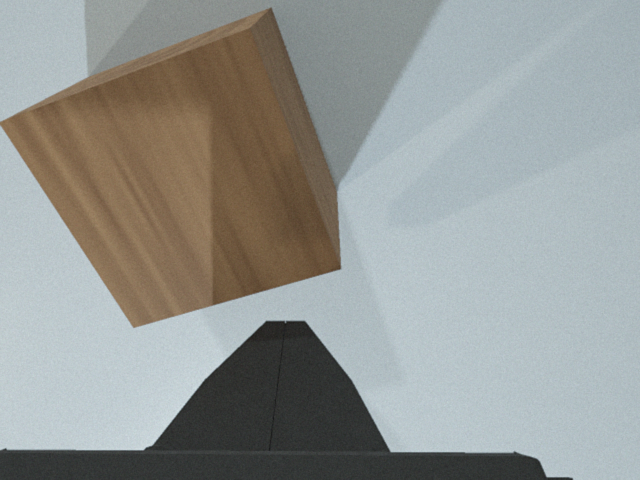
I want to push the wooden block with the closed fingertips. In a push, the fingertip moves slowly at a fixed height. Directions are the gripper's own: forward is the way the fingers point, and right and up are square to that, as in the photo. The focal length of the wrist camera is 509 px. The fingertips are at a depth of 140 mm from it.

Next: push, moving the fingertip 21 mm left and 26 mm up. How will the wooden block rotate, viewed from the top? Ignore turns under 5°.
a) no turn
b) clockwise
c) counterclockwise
b
